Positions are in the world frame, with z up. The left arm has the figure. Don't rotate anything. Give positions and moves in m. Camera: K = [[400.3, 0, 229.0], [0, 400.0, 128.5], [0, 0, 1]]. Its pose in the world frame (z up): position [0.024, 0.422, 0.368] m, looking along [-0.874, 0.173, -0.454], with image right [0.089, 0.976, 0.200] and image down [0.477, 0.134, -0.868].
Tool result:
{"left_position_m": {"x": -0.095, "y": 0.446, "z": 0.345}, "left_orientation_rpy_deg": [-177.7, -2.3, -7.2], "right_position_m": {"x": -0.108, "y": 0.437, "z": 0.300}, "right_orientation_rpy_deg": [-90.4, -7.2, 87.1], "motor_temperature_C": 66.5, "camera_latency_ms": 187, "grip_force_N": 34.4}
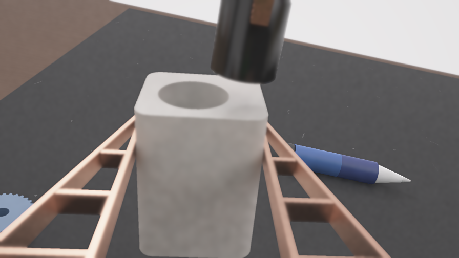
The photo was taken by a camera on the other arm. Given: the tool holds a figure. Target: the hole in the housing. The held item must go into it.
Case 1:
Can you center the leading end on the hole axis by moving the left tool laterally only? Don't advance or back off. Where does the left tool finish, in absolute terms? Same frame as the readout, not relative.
{"x": -0.101, "y": 0.431, "z": 0.343}
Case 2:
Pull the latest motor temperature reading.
66.5 C
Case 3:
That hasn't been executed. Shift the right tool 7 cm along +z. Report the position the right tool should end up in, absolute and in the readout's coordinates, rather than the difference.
{"x": -0.108, "y": 0.437, "z": 0.370}
